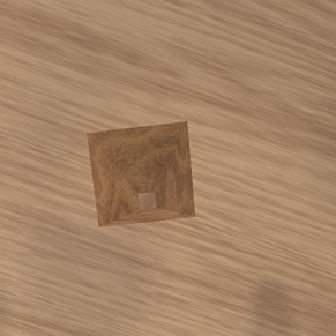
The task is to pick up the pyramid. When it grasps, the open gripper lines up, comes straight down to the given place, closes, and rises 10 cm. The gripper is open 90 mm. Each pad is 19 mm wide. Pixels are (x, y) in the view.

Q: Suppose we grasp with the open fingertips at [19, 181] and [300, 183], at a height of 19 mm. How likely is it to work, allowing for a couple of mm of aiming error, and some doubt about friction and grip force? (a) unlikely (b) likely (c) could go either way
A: c
